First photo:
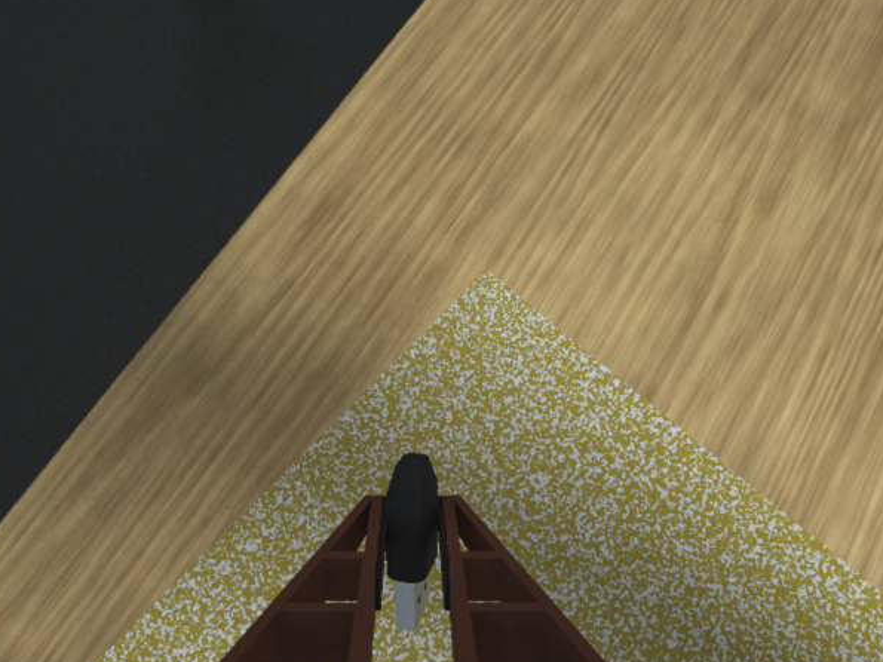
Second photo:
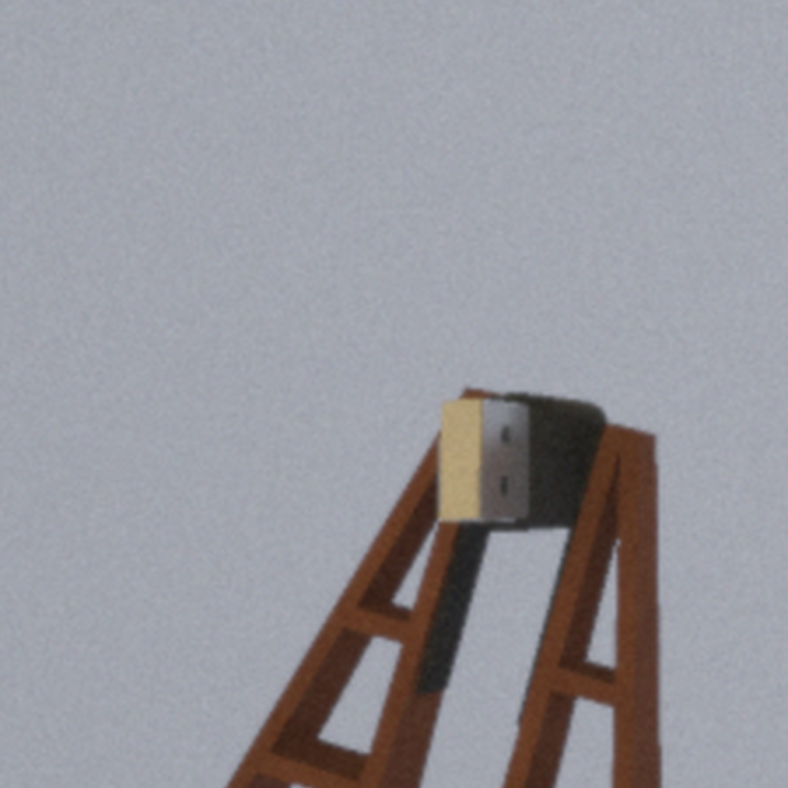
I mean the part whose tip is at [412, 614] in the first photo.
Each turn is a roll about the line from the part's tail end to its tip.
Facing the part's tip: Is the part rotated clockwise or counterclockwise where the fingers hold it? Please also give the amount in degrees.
Counterclockwise, 16 degrees
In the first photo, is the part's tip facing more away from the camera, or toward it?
Away
